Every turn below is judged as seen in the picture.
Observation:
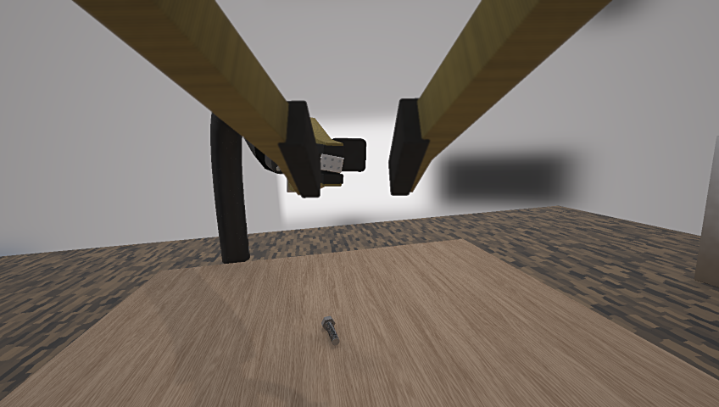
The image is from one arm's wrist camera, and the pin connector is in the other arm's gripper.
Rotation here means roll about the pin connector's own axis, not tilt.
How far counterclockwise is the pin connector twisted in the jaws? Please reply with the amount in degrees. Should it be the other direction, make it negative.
-8
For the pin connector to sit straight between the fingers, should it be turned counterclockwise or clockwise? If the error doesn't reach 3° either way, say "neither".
counterclockwise
